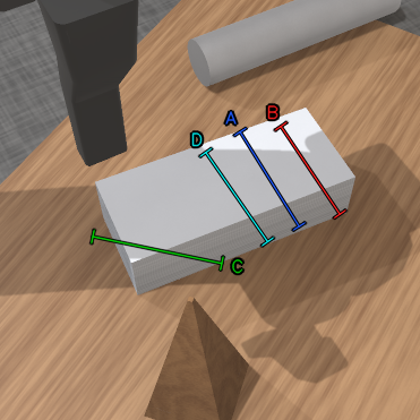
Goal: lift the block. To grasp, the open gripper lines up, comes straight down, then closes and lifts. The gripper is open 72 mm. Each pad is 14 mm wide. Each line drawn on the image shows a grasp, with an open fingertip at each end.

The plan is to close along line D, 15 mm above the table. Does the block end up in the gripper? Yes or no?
Yes
